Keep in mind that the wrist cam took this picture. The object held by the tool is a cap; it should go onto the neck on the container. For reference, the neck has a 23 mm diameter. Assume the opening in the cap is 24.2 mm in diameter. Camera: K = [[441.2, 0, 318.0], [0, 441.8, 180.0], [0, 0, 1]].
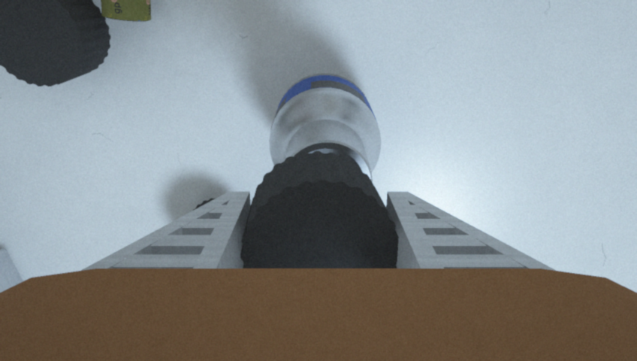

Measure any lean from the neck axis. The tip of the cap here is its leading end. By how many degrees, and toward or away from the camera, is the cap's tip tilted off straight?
6.1 degrees, away from the camera.

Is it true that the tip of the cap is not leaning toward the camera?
Yes

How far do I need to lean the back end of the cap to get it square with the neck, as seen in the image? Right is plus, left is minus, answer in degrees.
-3.1°

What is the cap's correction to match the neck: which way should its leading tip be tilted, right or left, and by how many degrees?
Right, 3.1 degrees

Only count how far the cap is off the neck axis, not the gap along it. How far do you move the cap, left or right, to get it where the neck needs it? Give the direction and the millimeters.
3 mm right

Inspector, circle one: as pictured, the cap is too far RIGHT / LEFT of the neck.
Left
